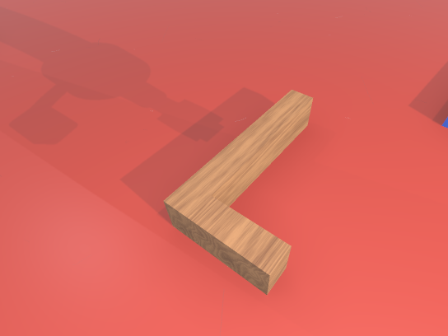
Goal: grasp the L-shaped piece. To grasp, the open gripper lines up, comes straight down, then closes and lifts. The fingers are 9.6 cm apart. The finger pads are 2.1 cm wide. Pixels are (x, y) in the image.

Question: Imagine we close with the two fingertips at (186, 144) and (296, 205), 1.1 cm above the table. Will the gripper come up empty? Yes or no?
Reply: No
